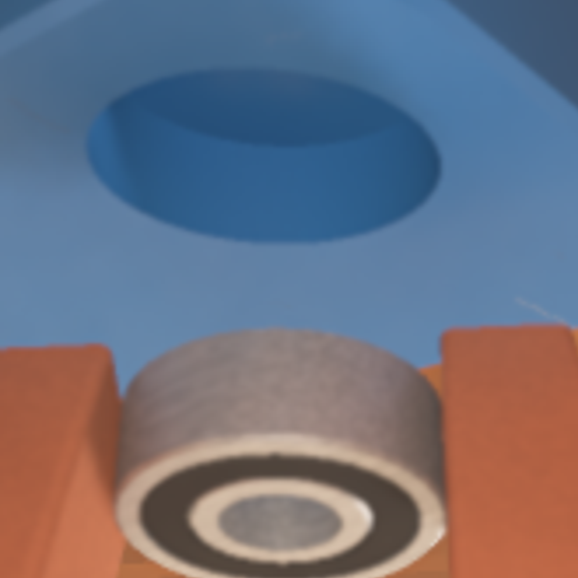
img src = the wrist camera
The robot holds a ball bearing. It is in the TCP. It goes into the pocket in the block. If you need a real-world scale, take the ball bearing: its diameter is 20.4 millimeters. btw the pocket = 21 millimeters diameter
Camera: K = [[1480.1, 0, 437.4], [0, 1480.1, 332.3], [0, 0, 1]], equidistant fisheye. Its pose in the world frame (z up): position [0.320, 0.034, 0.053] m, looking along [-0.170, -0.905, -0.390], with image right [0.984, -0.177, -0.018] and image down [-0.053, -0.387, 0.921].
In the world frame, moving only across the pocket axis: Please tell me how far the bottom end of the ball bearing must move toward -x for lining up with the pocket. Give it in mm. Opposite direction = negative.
-1.5

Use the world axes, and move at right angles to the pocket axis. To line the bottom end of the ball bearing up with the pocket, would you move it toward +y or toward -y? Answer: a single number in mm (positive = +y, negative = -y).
+12.1

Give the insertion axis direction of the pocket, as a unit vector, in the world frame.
[0.00, 0.00, -1.00]

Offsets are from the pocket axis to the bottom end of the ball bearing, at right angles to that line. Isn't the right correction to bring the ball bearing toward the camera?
Yes

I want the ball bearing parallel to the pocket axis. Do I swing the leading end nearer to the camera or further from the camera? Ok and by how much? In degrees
12 degrees nearer

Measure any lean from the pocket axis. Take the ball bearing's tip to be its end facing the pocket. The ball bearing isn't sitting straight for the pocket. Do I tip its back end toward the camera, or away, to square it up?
Away

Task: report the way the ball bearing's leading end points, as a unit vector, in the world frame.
[-0.09, -0.19, -0.98]

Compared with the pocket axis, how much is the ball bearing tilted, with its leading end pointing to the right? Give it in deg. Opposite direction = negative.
-1
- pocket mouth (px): (263, 165)
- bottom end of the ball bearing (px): (282, 419)
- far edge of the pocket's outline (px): (259, 243)
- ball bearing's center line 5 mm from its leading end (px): (280, 489)
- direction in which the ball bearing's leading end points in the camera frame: [-0.03, -0.82, 0.57]
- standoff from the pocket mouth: 11.5 mm
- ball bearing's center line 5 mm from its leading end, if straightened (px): (278, 495)
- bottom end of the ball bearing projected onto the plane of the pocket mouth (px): (292, 255)
